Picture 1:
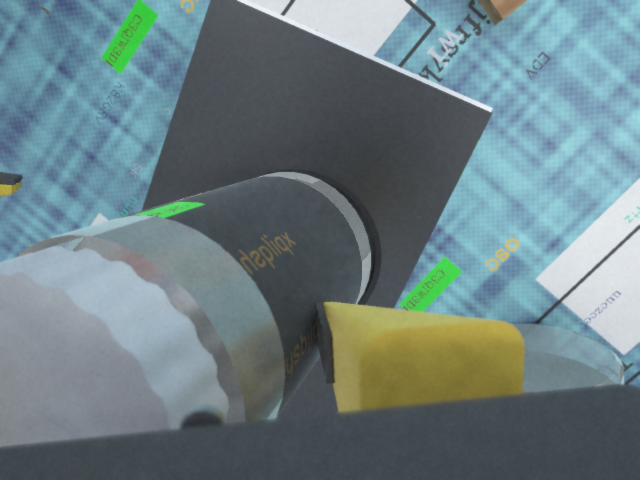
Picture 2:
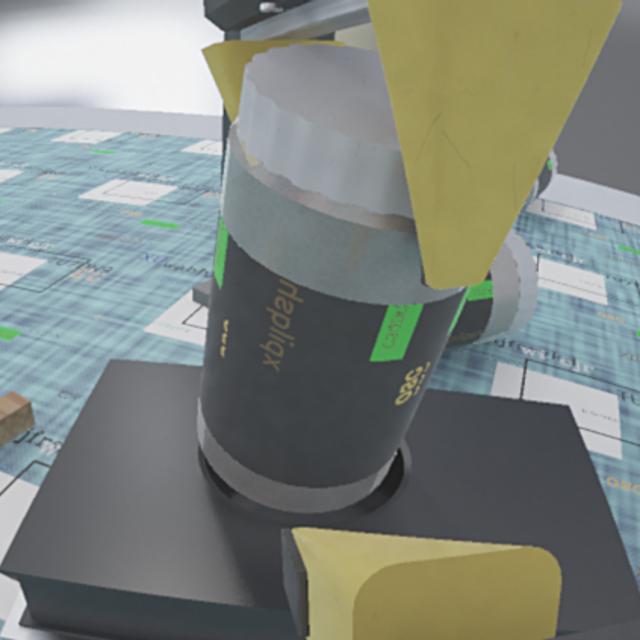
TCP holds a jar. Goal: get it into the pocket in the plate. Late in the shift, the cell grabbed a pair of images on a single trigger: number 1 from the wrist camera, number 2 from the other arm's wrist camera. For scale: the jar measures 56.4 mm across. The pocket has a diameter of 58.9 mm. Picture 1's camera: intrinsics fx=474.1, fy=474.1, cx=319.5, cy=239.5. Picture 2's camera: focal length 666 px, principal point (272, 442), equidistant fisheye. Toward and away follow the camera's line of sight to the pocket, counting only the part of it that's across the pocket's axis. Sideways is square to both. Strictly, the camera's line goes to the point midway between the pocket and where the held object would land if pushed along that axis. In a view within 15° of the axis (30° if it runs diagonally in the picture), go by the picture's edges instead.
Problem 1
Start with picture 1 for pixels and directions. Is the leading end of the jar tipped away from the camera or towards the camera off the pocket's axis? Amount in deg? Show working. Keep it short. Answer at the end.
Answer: Leading end at (293, 252)
50 mm back along its center line: (216, 307)
If it were straight, that would be at (262, 304)
The difference has a component of 27.4 px away from the camera
At about 3.69 px/mm, that's 27.4 / 3.69 = 7.4 mm
Its tail end leans asin(7.4 / 50) = 9° that way, so its leading end points towards the camera
Answer: 9° towards
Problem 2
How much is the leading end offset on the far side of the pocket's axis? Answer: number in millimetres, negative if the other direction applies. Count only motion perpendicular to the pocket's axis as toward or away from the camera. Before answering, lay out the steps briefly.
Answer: Picture 1: leading end at (293, 252), pocket at (294, 256)
Picture 2: leading end at (295, 433), pocket at (305, 451)
Let g be the gap along the axis, d the offset away from picture 1's camera, and s the offset to the right in picture 1
s ≈ -1.1 mm
In picture 1 it looks -1.0 mm out along the axis: 0.3 g + 0.95 d + 0.01 s = -1.0
In picture 2 it looks 4.9 mm out along the axis: 0.78 g - 0.08 d + 0.62 s = 4.9
Solving: g = 6.8 mm, d = -3.2 mm
Answer: -3.2
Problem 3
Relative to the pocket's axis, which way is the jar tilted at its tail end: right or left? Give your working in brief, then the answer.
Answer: Leading end at (293, 252)
50 mm back along its center line: (216, 307)
If it were straight, that would be at (262, 304)
The difference has a component of 38.6 px left
At about 4.03 px/mm, that's 38.6 / 4.03 = 9.6 mm
Its tail end leans asin(9.6 / 50) = 11° that way, so its leading end points right
Answer: Left
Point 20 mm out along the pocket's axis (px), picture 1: (285, 272)
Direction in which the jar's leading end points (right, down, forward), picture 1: [0.33, -0.25, 0.91]
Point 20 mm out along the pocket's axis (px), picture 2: (311, 394)
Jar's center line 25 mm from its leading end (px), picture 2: (312, 371)
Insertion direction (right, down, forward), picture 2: [-0.04, 0.78, 0.62]
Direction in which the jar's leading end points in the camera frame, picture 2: [-0.15, 0.62, 0.77]
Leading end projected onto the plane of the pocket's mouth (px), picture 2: (294, 451)
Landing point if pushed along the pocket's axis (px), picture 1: (296, 247)
